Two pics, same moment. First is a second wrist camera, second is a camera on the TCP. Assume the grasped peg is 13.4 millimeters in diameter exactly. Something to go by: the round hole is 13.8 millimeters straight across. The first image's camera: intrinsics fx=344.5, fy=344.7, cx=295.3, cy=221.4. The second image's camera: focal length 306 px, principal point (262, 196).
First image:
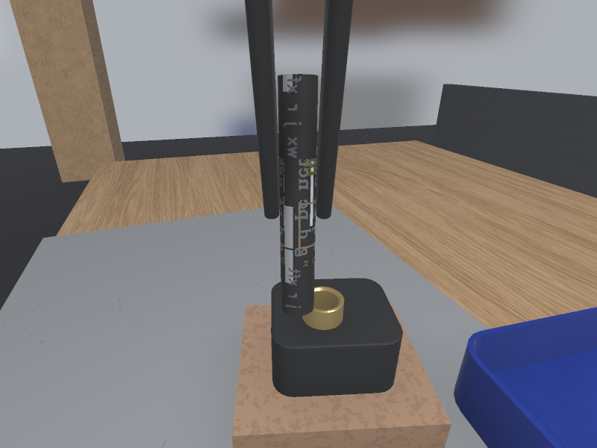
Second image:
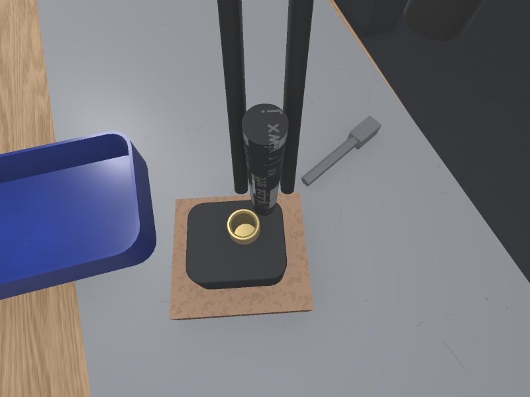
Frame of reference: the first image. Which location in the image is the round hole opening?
(323, 298)

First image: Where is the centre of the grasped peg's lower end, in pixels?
(297, 306)

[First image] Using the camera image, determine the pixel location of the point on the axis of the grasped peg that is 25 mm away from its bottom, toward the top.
(297, 250)

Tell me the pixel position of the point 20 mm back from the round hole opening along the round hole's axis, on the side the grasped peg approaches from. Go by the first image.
(325, 259)

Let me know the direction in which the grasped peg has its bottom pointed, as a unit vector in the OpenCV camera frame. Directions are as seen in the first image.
[0.00, 0.95, 0.31]

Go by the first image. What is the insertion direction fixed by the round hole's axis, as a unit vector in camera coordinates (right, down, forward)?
[-0.01, 0.91, 0.42]

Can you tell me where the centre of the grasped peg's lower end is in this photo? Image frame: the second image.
(263, 204)

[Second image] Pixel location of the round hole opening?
(243, 224)

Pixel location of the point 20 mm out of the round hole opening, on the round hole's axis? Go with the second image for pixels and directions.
(240, 211)

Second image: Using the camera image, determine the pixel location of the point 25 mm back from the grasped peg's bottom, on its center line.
(264, 190)

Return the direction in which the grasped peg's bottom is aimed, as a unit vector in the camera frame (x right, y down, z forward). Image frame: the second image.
[0.00, 0.29, 0.96]

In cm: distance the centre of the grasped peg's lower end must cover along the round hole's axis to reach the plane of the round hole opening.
0.36 cm

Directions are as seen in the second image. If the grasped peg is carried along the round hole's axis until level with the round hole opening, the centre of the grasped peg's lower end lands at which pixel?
(263, 206)

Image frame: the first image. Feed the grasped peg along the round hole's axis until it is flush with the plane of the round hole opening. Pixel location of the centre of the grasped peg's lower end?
(297, 313)

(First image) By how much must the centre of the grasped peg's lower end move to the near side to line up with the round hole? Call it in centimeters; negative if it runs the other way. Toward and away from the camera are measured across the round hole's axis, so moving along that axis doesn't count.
-1.11

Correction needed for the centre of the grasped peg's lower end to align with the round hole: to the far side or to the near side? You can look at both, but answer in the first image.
far side

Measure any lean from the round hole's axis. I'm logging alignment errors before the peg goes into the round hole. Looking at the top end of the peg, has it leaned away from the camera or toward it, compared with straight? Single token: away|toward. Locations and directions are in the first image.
away
